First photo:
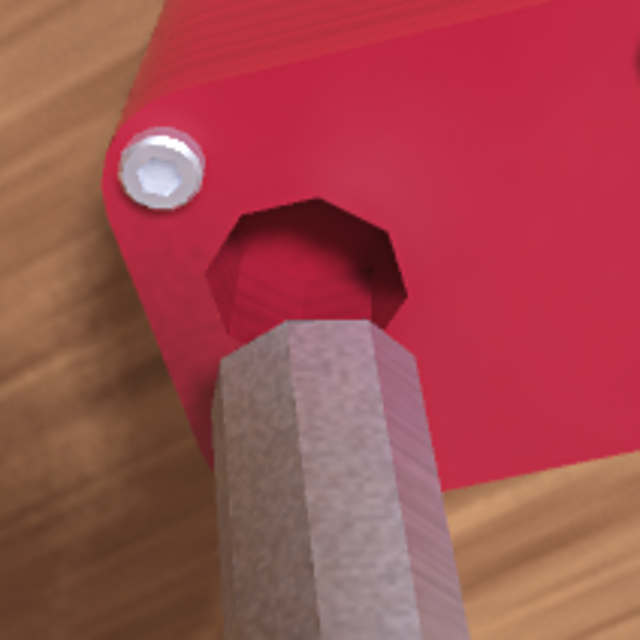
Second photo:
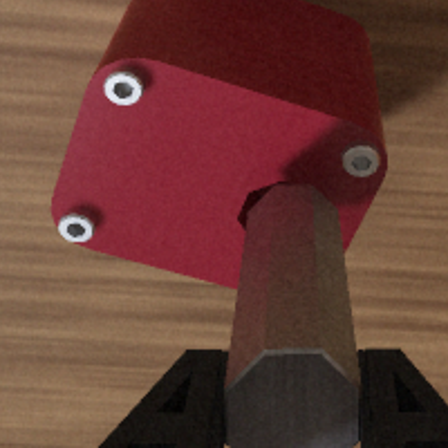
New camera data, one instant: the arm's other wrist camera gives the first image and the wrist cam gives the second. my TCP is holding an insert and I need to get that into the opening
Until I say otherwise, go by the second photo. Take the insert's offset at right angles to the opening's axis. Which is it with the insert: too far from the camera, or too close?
Too close to the camera, 3.8 mm.

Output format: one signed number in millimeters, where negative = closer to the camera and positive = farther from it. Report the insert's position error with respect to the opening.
-3.8

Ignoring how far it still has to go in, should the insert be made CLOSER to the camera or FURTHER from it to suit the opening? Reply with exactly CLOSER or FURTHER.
FURTHER

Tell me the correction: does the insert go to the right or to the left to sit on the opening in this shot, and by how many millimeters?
To the left, 1.7 millimeters

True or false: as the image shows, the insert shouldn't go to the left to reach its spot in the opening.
False

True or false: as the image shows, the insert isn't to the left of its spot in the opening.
True

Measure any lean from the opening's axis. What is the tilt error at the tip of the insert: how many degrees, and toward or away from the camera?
18° away from the camera
